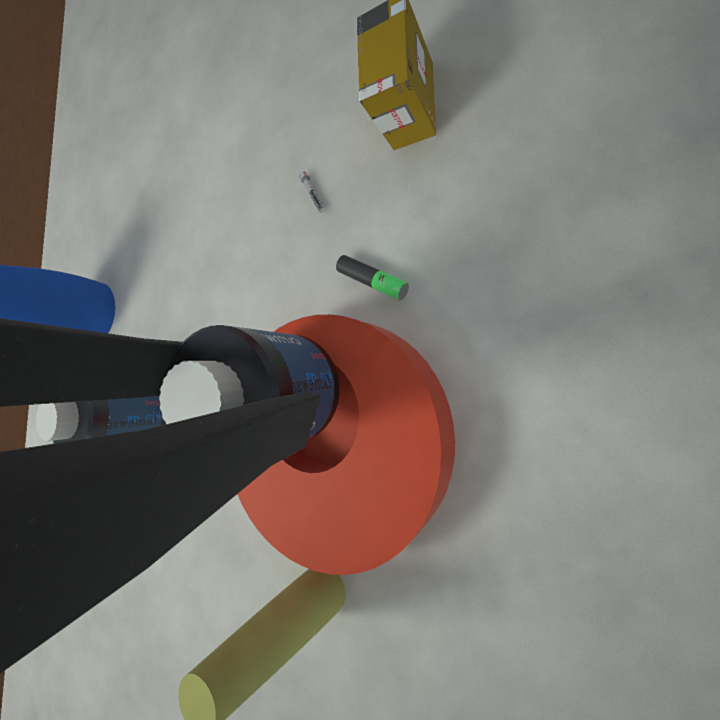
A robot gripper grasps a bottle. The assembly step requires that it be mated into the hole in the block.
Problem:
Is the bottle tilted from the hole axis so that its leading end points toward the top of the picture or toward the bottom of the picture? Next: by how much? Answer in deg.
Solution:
Up, 3°
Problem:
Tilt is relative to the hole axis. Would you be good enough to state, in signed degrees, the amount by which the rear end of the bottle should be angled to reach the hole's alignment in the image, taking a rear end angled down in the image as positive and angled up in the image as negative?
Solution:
-3°
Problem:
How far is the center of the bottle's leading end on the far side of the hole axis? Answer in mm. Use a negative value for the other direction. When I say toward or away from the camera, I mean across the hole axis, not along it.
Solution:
6
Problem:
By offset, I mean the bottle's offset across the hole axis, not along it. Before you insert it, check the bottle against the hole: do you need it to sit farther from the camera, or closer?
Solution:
Closer
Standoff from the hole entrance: 4 mm
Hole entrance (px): (307, 413)
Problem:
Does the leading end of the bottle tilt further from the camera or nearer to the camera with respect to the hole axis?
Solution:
Further
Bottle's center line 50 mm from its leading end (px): (227, 396)
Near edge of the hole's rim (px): (358, 411)
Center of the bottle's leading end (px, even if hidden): (292, 387)
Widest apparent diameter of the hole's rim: 117 px
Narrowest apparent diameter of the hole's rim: 94 px
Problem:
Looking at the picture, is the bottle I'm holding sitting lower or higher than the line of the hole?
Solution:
higher
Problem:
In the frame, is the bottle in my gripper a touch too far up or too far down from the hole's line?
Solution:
up
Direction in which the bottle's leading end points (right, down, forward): [0.35, 0.00, 0.94]
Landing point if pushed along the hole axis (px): (297, 387)
